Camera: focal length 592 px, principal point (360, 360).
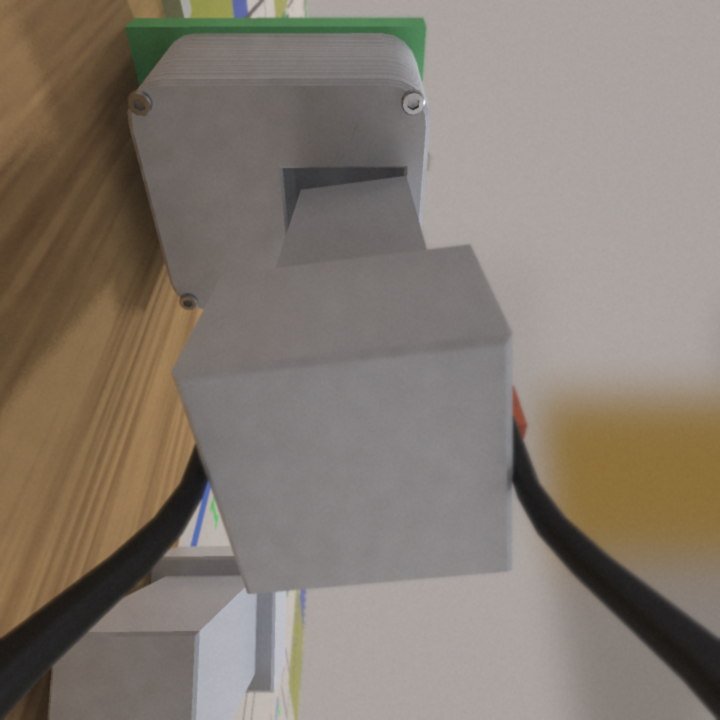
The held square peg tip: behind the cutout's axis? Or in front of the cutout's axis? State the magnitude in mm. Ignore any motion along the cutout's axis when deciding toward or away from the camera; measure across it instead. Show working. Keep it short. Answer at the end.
Tip at (360, 233), cutout at (344, 223)
Gap along the axis ≈ 3.6 mm
Pushed straight in, it lands at (360, 227)
Its miss has a component of 3.7 px away from the viewer
Scale that way ≈ 2.81 px/mm
Offset = 3.7 / 2.81 = 1.3 mm
Final answer: Behind, 1.3 mm
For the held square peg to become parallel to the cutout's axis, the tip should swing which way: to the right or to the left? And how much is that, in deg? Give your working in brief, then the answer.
Tip at (360, 233)
50 mm back along its center line: (360, 300)
If it were straight, that would be at (362, 337)
The difference has a component of 2.6 px to the left
At about 4.07 px/mm, that's 2.6 / 4.07 = 0.6 mm
Its tail end leans asin(0.6 / 50) = 1° that way, so its tip points to the right
Final answer: Left, 1°
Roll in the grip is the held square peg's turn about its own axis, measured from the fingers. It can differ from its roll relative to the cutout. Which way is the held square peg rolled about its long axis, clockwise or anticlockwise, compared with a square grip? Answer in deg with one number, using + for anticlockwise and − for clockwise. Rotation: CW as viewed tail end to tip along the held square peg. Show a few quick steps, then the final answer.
Across its tip, its midline runs from (312, 239) to (408, 227)
Square in the fingers, that would run from (312, 233) to (408, 233)
So it's rolled about 7° anticlockwise
Final answer: +7
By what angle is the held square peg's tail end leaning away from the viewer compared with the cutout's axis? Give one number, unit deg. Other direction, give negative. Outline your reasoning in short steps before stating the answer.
If it were straight, the held square peg would be seen about 31° from end-on
It's seen about 18° from end-on
Its tail end leans 31 - 18 = 13° toward the viewer, so its tip points away from the viewer
Final answer: -13
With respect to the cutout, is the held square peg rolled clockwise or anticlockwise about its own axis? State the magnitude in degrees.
Anticlockwise, 7°
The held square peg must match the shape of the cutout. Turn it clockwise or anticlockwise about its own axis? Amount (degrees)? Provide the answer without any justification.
Clockwise, 7°
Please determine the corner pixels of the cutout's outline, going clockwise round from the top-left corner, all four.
(282, 169), (404, 168), (399, 271), (291, 271)
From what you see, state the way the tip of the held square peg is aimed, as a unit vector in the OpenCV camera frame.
[0.00, -0.51, 0.86]
